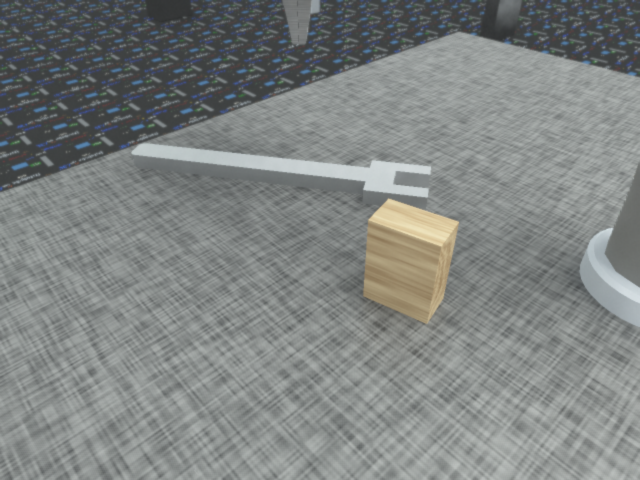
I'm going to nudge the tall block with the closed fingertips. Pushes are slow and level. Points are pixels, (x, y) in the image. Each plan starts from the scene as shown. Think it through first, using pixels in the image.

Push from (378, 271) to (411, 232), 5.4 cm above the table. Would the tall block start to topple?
Center of mass: (407, 261)
The push is 5.4 cm up, and the edge of the base is 1.3 cm past the center of mass.
Tipping takes table friction over about 0.2, and most tables have more.
Answer: Yes

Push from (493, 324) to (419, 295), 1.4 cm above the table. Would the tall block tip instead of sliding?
Center of mass: (407, 261)
The push is 1.4 cm up, and the edge of the base is 2.3 cm past the center of mass.
Tipping takes table friction over about 1.6, and most tables have less.
Answer: No
